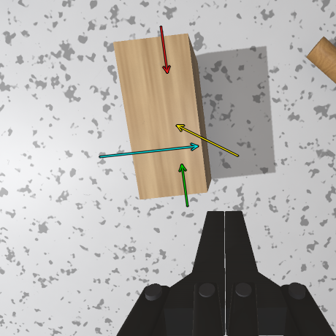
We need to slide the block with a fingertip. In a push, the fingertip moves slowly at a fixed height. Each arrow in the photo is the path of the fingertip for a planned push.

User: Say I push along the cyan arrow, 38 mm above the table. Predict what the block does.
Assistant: It slides, and turns counterclockwise by about 45° (seen from above).
